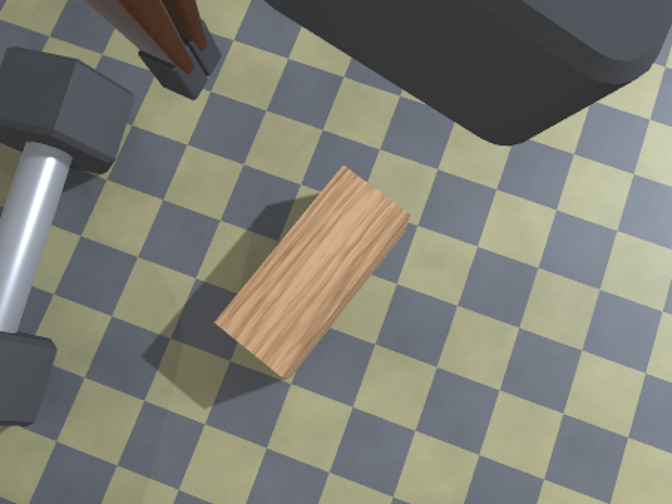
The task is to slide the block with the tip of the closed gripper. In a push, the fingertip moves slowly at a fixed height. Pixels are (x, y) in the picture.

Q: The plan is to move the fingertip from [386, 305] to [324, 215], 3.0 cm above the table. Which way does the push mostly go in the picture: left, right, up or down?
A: up

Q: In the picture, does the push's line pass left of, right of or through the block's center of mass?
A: Right of it

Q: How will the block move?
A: It slides, and turns counterclockwise by about 40° (seen from above).
